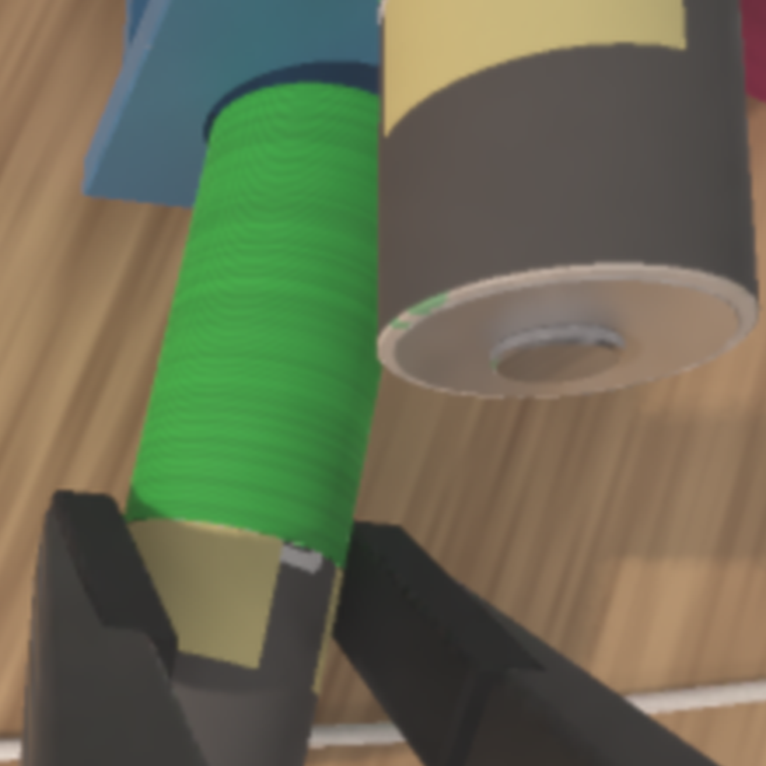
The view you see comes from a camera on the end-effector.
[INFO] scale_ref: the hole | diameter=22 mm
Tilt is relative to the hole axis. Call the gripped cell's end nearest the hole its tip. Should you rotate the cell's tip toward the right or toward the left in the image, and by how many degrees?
Toward the left, 9°
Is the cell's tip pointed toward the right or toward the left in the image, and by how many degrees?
Toward the right, 9°
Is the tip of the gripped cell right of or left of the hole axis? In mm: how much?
0.3 mm right
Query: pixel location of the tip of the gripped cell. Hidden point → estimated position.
[316, 141]
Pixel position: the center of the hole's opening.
[312, 126]
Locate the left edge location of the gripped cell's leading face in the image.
[212, 135]
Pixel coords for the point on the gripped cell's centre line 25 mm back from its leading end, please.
[267, 367]
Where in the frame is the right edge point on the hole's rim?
[428, 115]
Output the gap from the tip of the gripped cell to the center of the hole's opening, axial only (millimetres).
1.7
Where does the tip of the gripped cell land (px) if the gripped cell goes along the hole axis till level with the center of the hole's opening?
[316, 126]
